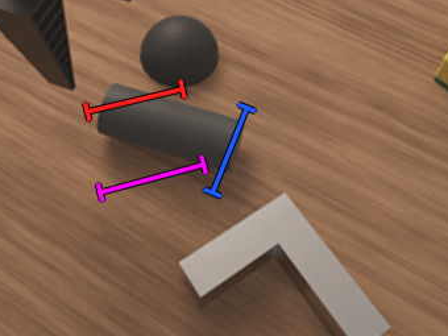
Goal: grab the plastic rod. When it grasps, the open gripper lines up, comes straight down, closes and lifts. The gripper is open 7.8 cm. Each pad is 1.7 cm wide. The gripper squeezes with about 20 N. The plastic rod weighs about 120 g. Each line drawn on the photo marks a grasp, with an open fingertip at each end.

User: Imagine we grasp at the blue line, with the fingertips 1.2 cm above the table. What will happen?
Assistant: It's held firmly, and lifts cleanly.
